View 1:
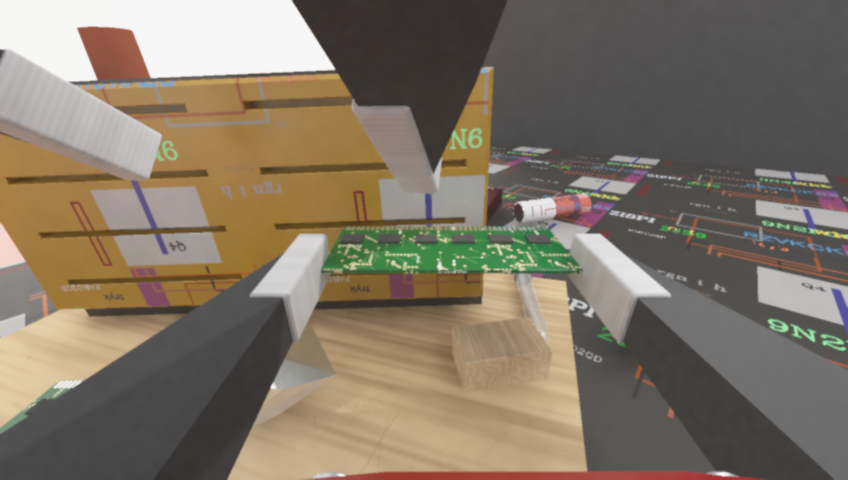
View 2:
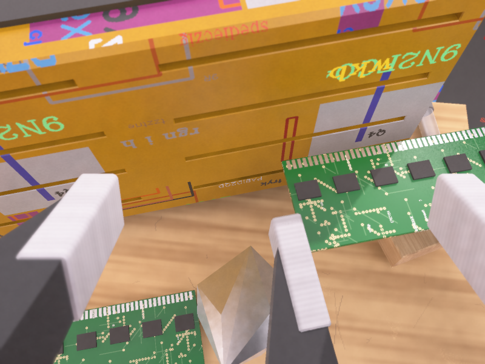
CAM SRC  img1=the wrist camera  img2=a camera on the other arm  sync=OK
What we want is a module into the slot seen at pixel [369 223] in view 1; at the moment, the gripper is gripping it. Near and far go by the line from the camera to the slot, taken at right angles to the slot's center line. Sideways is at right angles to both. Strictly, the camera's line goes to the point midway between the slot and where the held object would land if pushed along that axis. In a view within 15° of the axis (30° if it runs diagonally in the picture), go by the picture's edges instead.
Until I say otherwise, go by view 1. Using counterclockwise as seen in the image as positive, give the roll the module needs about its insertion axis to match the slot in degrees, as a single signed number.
2

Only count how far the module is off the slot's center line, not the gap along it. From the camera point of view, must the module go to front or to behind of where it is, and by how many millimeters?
To behind, 6.9 mm

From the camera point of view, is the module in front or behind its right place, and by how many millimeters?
In front, 6.9 mm

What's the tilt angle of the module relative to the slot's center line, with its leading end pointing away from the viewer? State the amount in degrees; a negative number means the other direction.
0

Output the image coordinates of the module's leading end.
(445, 228)

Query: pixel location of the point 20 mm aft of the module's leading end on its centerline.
(448, 250)

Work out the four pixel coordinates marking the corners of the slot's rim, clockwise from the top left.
(275, 224), (463, 217), (463, 223), (277, 230)

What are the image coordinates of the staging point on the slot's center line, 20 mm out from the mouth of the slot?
(361, 243)

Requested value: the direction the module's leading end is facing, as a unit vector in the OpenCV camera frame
[0.00, -0.44, 0.90]

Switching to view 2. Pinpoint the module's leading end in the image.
(391, 143)

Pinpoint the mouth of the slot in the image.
(297, 138)

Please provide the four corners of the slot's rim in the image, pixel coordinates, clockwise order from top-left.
(186, 157), (404, 116), (401, 120), (187, 161)

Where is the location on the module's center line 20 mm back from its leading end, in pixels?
(410, 191)

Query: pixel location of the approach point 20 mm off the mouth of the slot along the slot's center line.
(311, 185)

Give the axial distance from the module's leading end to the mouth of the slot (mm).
10.0

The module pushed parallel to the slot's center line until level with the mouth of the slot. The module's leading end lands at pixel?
(382, 121)

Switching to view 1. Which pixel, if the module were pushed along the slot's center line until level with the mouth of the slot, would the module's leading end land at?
(444, 219)

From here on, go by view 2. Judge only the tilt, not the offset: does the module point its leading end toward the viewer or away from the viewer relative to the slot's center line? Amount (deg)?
0°
